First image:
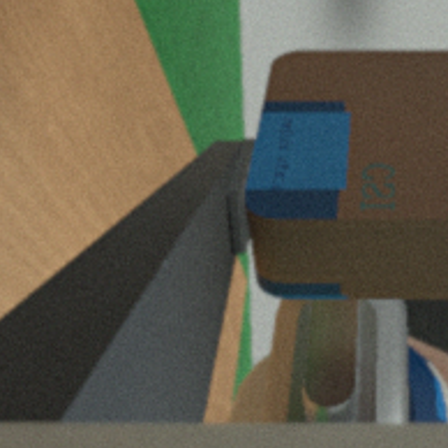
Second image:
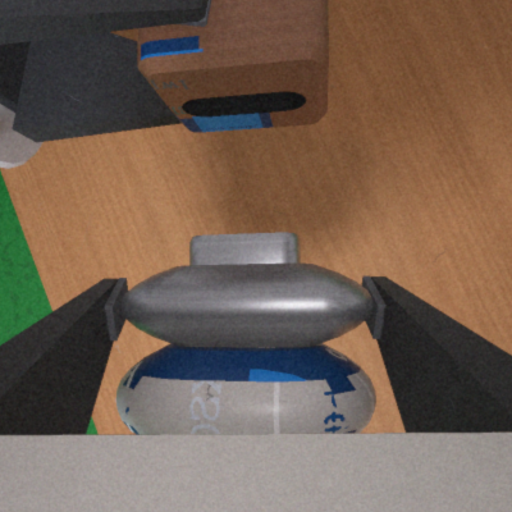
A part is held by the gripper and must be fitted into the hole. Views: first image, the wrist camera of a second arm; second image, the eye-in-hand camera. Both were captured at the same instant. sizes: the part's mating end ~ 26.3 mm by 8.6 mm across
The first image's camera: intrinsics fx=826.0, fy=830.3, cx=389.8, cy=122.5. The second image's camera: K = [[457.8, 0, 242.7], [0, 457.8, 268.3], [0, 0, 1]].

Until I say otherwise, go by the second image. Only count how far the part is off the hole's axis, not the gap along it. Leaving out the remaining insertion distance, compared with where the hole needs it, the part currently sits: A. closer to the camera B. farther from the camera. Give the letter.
B

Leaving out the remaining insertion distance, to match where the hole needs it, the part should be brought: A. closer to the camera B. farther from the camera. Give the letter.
A

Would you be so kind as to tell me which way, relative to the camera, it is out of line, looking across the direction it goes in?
Away from the camera
